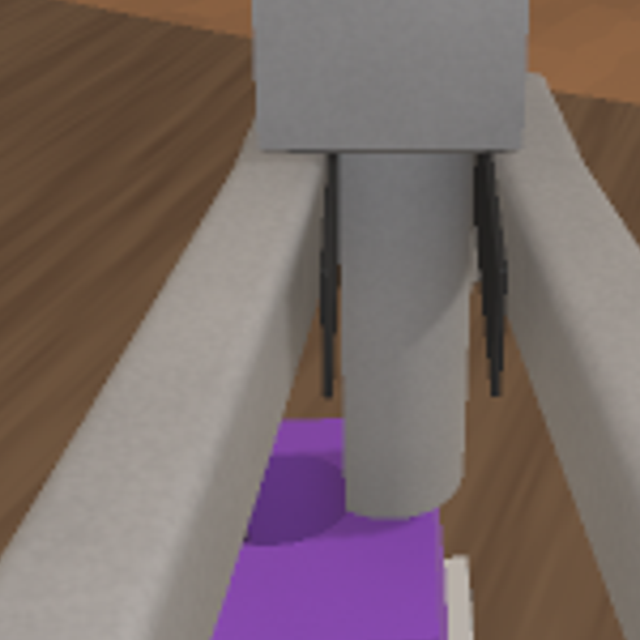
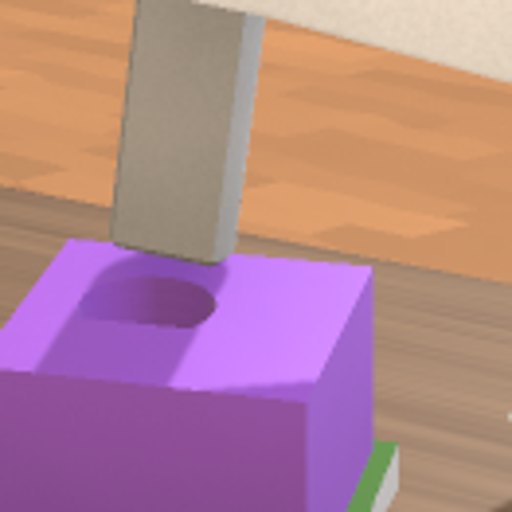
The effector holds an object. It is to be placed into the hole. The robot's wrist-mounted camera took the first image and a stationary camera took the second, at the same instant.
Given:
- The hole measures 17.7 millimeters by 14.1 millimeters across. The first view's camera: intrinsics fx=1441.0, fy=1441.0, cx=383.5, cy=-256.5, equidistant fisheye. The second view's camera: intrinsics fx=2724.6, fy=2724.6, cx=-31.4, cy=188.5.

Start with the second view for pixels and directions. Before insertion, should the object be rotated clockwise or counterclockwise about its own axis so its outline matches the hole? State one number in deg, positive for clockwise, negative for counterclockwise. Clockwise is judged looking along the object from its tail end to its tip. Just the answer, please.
0

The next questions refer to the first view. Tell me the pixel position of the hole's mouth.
[276, 498]

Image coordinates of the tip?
[388, 474]

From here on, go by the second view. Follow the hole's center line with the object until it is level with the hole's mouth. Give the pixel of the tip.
[171, 263]

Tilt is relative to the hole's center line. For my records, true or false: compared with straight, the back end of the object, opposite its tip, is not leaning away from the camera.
False

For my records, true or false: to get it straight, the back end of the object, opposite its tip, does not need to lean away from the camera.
True

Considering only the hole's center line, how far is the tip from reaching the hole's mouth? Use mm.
2.3 mm

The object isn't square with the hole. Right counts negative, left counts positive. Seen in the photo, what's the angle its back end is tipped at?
-8°

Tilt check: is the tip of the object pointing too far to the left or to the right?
left

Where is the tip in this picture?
[170, 248]

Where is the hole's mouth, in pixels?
[146, 305]

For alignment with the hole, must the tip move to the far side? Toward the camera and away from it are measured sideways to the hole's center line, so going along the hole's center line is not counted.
No

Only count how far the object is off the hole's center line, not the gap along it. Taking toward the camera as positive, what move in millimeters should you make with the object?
12.6 mm

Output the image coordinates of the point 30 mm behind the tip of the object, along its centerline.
[197, 30]

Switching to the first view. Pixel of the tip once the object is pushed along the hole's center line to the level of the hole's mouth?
[390, 489]

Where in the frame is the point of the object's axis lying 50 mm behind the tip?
[389, 98]

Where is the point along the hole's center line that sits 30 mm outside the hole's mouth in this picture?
[241, 277]

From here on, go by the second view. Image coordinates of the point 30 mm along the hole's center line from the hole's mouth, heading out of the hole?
[139, 85]

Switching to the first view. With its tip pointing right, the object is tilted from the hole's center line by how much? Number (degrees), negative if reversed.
-4

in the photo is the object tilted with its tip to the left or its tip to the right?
left
